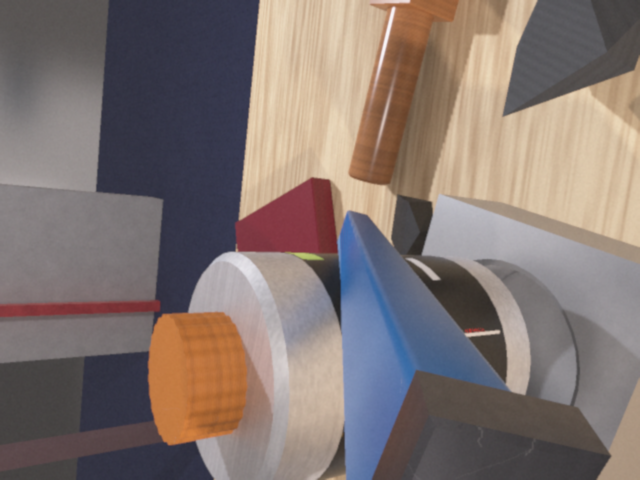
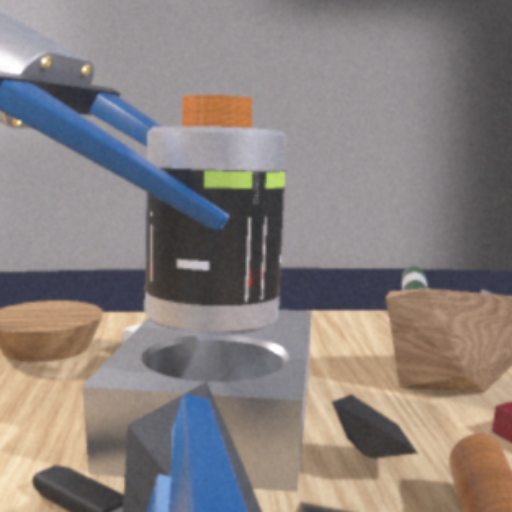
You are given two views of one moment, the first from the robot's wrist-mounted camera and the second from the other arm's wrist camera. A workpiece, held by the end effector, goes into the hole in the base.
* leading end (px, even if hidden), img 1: (456, 345)
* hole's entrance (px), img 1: (486, 354)
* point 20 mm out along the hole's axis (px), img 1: (443, 359)
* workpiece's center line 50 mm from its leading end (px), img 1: (313, 361)
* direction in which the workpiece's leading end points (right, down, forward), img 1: [0.83, 0.02, 0.55]
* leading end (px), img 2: (211, 318)
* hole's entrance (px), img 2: (215, 355)
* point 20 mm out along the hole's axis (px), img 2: (215, 308)
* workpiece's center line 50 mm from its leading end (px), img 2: (215, 190)
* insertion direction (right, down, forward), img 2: [0.01, 0.95, 0.30]
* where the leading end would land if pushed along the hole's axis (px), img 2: (211, 359)
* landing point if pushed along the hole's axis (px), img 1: (493, 341)
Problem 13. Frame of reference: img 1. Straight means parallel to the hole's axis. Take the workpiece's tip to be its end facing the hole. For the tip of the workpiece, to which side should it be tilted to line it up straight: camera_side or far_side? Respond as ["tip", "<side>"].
["tip", "far_side"]
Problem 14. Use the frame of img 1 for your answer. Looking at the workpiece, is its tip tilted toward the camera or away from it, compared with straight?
toward
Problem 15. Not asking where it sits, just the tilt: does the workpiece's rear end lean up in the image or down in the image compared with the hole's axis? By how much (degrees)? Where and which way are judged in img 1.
0°
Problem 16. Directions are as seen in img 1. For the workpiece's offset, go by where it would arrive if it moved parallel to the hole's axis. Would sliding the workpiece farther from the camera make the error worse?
No
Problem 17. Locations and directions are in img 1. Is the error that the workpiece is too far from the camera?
No
